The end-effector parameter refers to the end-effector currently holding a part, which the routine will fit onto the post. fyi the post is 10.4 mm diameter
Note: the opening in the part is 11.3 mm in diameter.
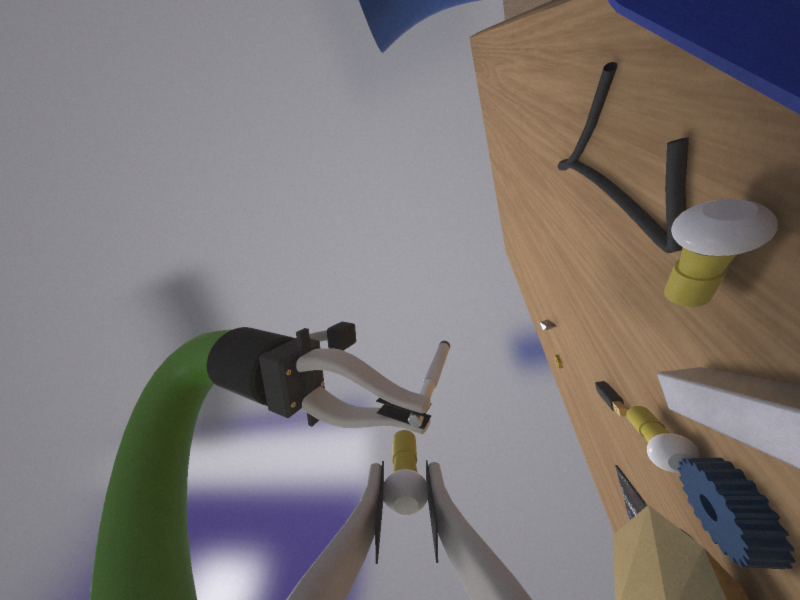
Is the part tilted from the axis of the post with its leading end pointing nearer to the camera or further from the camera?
Further
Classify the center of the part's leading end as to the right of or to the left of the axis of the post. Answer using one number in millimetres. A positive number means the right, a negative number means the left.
-2.3
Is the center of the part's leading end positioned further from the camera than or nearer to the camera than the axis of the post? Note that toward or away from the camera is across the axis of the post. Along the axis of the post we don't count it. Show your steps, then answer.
Leading end at (404, 439), post at (414, 422)
Gap along the axis ≈ 24.7 mm
Pushed straight on, it lands at (414, 414)
Its miss has a component of 6.7 px nearer to the camera
Scale that way ≈ 1.07 px/mm
Offset = 6.7 / 1.07 = 6.3 mm
=> Nearer
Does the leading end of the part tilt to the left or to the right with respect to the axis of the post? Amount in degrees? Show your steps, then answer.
Leading end at (404, 439)
30 mm back along its center line: (405, 480)
If it were straight, that would be at (388, 478)
The difference has a component of 16.8 px to the right
At about 1.88 px/mm, that's 16.8 / 1.88 = 8.9 mm
Its back end leans asin(8.9 / 30) = 17° that way, so its leading end points to the left
=> Left, 17 deg
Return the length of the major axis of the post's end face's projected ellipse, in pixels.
12 px
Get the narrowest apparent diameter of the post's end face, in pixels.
9 px
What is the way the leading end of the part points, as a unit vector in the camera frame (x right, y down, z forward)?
[0.00, -0.26, 0.97]
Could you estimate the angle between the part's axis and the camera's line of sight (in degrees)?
43 deg
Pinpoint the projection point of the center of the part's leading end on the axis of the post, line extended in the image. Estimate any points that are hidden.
(404, 447)
